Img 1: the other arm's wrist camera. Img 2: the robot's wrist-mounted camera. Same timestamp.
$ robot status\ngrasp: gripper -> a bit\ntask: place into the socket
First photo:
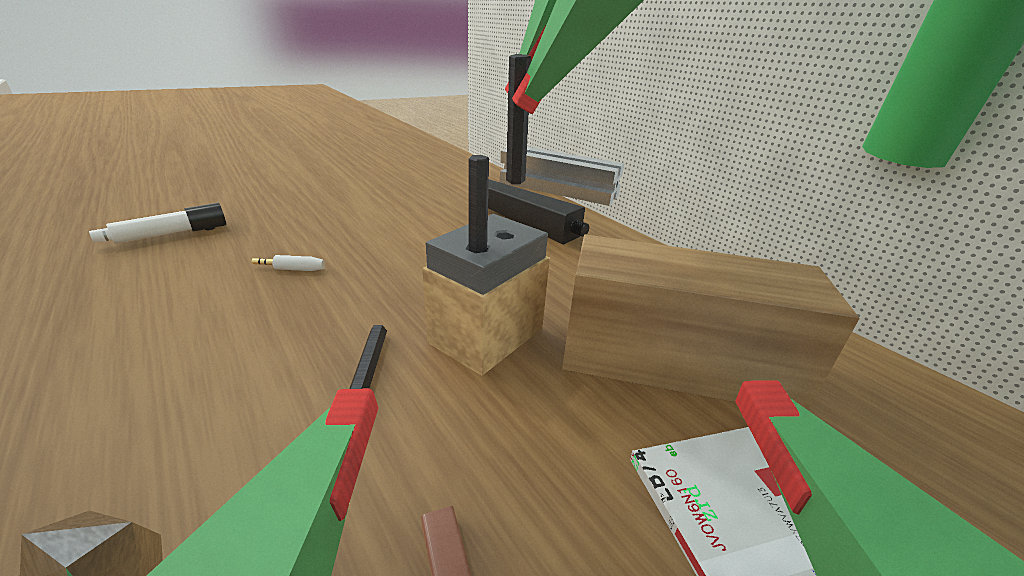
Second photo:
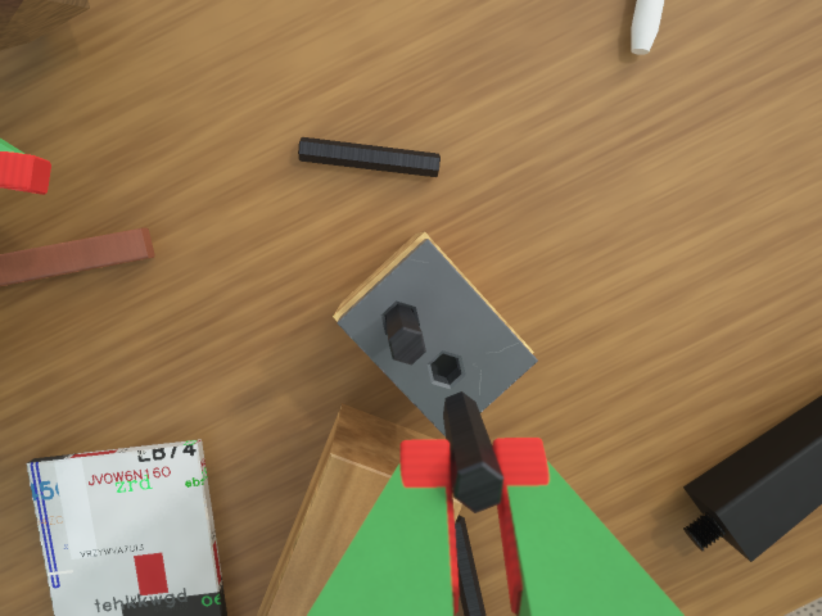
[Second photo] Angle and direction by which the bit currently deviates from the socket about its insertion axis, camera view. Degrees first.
20° clockwise
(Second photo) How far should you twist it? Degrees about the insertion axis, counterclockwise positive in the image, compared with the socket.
+20
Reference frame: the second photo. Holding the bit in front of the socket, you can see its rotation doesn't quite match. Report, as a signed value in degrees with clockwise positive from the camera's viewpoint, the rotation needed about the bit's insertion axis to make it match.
-20 degrees
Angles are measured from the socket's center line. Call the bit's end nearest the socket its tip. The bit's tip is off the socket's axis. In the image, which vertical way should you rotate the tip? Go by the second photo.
Up
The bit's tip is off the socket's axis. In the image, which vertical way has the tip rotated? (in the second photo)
Down
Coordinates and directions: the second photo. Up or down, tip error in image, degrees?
Down 2°
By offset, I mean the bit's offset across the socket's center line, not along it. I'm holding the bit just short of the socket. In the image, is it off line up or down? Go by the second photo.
down
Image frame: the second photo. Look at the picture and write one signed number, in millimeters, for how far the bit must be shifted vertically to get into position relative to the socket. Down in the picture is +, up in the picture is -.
-3.5 mm
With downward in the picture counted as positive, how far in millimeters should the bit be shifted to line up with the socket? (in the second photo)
-3.5 mm
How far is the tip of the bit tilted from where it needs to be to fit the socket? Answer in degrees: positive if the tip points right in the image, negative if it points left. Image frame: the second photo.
+4°
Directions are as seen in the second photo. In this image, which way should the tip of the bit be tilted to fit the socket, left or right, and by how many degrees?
Left, 4 degrees
